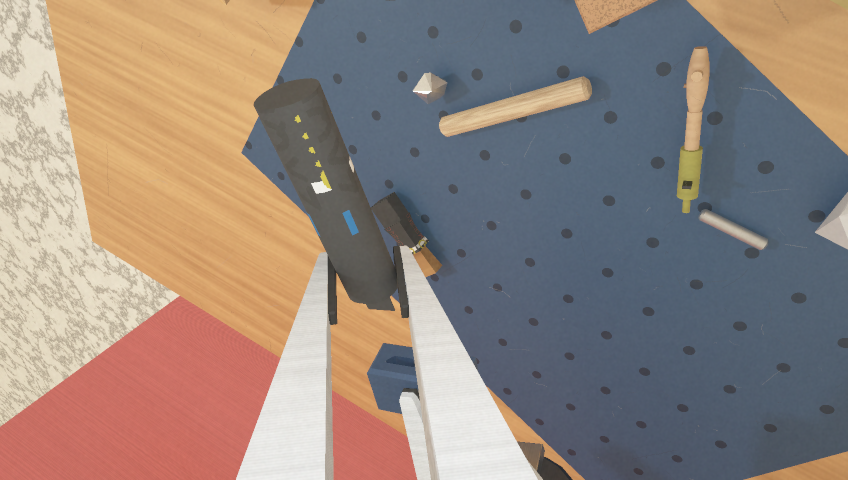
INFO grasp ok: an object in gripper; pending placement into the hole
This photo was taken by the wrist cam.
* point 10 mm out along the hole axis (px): [395, 338]
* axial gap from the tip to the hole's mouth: 22.9 mm
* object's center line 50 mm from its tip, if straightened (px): [341, 159]
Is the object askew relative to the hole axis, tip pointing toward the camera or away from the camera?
away
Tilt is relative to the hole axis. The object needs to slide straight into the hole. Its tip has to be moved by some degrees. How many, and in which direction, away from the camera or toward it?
2.3 degrees, toward the camera.
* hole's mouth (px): [401, 360]
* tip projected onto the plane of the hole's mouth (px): [397, 359]
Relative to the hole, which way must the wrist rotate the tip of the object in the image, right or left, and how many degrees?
Left, 6.5 degrees
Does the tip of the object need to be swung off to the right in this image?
No.
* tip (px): [382, 307]
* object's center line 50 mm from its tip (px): [320, 169]
